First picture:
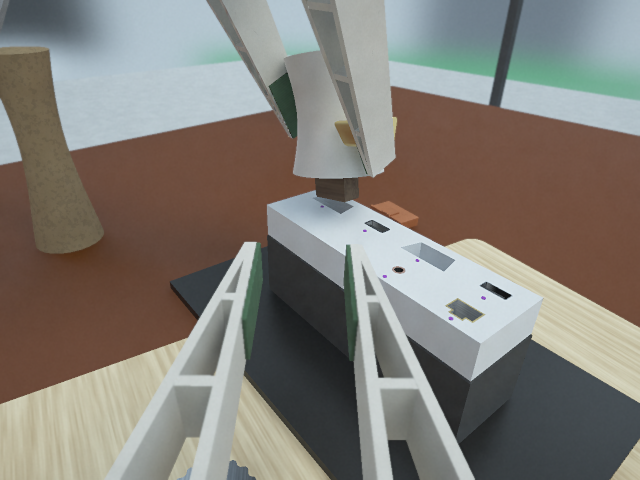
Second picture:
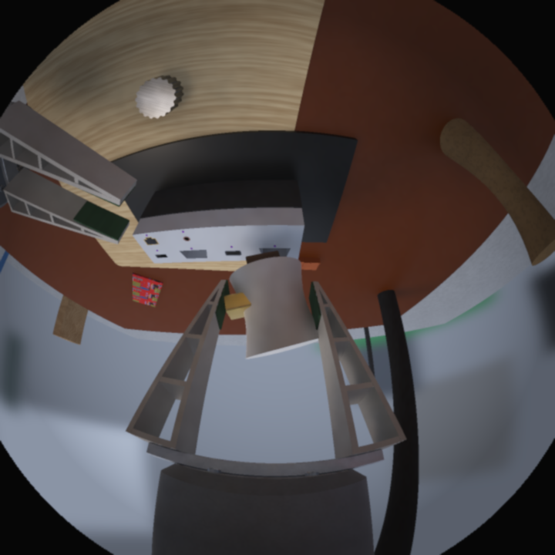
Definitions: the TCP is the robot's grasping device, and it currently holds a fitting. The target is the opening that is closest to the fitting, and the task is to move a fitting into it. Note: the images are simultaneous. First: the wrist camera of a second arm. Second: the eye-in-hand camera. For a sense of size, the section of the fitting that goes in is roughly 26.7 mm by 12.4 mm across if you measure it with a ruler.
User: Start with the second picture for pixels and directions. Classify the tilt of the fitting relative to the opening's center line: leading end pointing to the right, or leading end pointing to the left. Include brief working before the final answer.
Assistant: Leading end at (261, 257)
50 mm back along its center line: (277, 315)
If it were straight, that would be at (260, 316)
The difference has a component of 16.6 px to the right
At about 1.41 px/mm, that's 16.6 / 1.41 = 11.8 mm
Its back end leans asin(11.8 / 50) = 14° that way, so its leading end points to the left
Answer: Left
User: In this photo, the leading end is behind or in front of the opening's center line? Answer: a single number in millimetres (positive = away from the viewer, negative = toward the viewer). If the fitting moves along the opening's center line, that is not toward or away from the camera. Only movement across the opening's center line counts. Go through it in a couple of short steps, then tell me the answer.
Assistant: The second picture: leading end at (261, 257), opening at (274, 252)
The first picture: leading end at (338, 197), opening at (334, 203)
Let g be the gap along the axis, d the offset away from the second picture's camera, and s the offset to the right in the second picture
s ≈ -10.9 mm
In the second picture it looks 3.6 mm out along the axis: 0.8 g + 0.6 d + 0.02 s = 3.6
In the first picture it looks 2.5 mm across the axis (right is positive): 0.77 d - 0.64 s = 2.5
Solving: g = 9.1 mm, d = -5.8 mm
Answer: -5.8
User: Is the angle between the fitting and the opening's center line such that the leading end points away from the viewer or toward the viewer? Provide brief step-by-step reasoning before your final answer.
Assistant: If it were straight, the fitting would be seen about 55° from end-on
It's seen about 59° from end-on
Its back end leans 59 - 55 = 4° away from the viewer, so its leading end points toward the viewer
Answer: Toward
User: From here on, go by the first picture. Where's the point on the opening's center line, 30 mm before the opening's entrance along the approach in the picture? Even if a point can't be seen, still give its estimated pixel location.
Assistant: (336, 155)
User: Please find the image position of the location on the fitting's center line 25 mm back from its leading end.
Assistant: (336, 153)
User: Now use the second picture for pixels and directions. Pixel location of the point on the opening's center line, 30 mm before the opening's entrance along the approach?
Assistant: (275, 283)
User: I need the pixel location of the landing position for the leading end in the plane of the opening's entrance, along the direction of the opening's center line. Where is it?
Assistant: (262, 248)
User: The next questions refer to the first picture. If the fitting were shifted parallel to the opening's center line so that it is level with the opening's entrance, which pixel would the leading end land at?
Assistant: (338, 212)
